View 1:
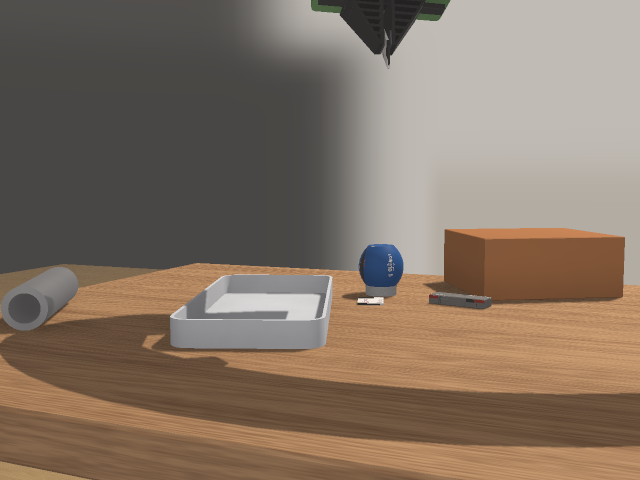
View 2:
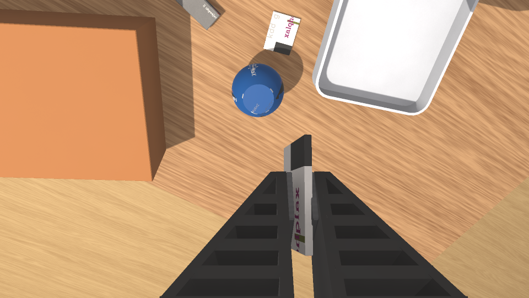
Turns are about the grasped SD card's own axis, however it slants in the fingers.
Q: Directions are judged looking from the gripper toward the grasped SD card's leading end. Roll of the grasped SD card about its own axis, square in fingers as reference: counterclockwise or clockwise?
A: clockwise
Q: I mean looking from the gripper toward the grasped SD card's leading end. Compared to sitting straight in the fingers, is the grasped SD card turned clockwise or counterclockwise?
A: clockwise
